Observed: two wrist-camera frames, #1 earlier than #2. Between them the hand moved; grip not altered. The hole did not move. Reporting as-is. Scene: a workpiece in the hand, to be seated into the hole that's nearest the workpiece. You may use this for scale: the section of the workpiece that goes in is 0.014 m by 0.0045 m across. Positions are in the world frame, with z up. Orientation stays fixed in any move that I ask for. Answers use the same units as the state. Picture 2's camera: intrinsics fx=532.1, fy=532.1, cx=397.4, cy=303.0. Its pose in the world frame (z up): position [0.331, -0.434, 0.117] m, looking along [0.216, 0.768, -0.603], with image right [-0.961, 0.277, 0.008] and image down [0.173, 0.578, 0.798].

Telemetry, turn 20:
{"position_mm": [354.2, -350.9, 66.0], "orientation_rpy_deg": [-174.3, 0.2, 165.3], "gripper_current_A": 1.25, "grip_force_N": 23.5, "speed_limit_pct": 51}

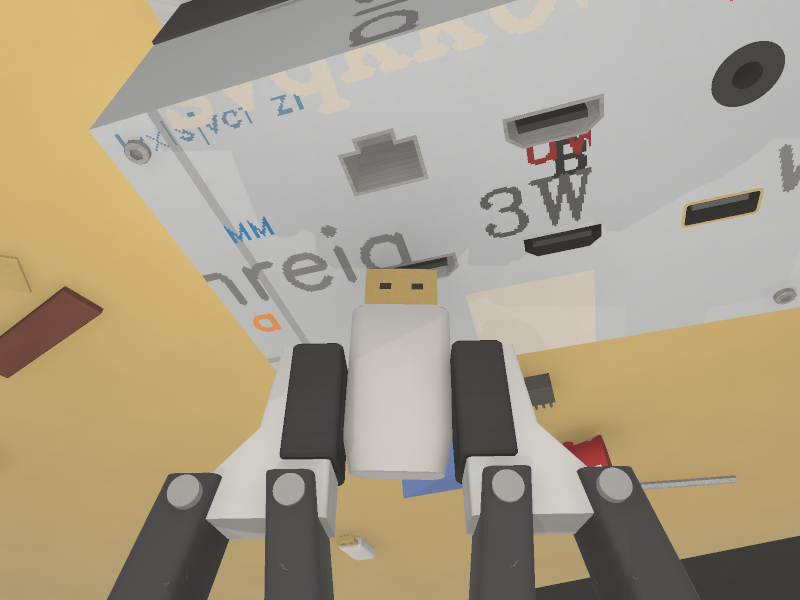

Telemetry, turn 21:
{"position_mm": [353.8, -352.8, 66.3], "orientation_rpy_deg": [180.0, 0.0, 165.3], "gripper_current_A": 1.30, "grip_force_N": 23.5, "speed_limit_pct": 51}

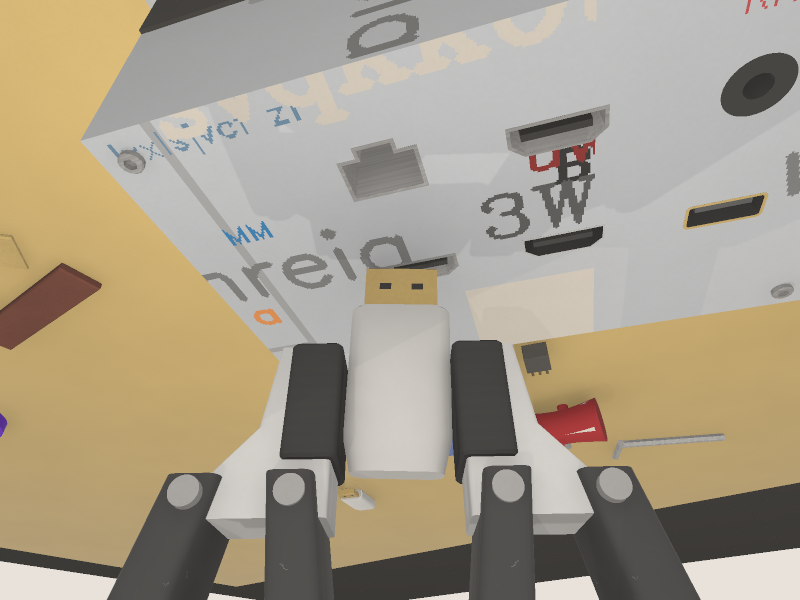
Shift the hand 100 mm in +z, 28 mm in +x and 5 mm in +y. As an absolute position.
[381.8, -347.8, 166.3]
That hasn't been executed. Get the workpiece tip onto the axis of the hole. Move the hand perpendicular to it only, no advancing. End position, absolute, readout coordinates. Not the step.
[350.3, -350.7, 66.3]
